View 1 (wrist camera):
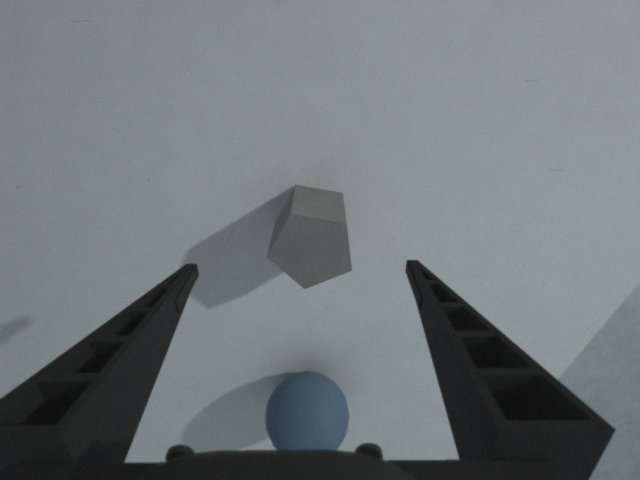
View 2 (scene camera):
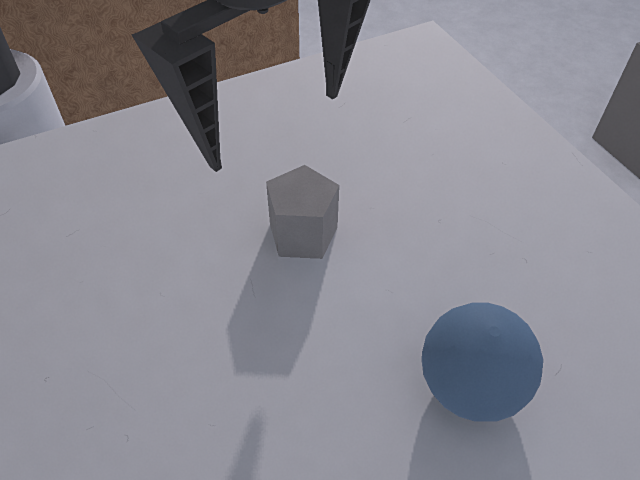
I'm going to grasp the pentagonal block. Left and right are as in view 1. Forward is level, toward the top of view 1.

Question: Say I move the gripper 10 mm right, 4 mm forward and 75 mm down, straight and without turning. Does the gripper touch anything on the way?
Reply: No

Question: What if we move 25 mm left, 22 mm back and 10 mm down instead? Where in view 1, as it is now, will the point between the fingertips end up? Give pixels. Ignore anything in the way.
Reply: (249, 296)

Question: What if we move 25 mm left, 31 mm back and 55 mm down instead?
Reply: (263, 261)
